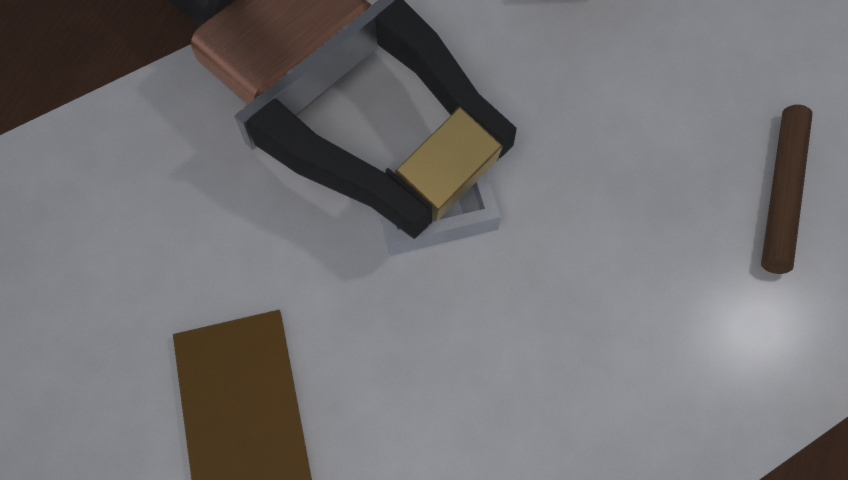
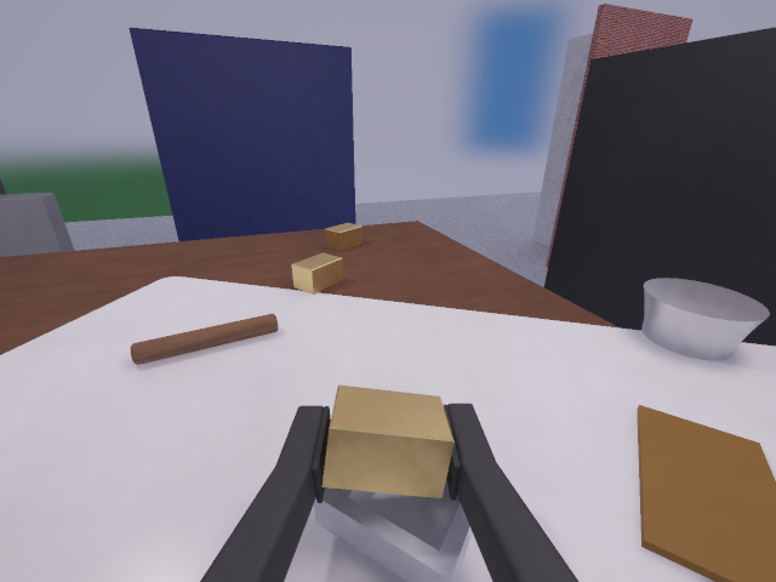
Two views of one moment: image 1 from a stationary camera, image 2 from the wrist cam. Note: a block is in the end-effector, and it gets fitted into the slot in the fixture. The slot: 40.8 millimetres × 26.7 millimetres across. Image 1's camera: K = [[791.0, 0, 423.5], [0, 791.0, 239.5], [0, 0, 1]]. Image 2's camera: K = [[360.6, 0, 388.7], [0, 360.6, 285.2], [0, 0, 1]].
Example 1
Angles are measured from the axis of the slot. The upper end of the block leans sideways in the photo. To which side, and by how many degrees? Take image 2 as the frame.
Right, 7.4°
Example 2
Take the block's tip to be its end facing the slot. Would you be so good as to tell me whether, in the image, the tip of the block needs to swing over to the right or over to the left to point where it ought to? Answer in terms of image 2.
It needs to swing 7.4° over to the right.
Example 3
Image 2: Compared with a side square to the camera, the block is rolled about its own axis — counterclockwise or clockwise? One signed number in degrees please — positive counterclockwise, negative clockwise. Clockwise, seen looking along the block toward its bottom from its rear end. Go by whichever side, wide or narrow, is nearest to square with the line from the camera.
+7.7
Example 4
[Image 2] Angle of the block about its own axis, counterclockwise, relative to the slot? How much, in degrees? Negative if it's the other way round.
+31.3
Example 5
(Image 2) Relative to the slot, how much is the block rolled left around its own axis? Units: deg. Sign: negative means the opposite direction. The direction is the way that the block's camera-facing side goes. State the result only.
-31.3
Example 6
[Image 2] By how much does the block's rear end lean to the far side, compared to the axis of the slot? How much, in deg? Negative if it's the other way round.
+9.4
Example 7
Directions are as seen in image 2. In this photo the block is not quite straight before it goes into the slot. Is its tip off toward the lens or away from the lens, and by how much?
Toward the lens, 9.4°
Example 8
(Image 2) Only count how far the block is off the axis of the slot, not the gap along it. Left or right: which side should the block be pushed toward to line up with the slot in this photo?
right
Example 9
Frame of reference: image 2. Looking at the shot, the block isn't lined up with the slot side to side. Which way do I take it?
Right
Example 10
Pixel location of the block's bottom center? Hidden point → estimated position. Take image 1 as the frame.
(446, 172)
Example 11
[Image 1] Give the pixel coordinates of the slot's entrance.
(433, 193)
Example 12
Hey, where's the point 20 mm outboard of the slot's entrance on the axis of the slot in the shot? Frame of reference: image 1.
(434, 173)
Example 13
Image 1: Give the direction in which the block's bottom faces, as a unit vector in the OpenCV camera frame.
[-0.02, 0.18, 0.98]
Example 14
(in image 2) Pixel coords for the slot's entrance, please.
(402, 486)
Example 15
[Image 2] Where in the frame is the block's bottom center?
(381, 466)
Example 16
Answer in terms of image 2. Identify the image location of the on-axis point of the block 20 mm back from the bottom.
(390, 417)
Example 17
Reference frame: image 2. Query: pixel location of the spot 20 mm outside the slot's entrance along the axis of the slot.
(403, 447)
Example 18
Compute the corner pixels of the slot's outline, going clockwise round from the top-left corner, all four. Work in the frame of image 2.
(374, 439), (467, 484), (439, 551), (335, 489)
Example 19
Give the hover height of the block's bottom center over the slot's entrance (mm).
10.3 mm
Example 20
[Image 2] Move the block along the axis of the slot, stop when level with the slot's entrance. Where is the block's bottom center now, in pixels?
(381, 486)
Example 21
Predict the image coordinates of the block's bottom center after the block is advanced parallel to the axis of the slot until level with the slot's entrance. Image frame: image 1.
(445, 183)
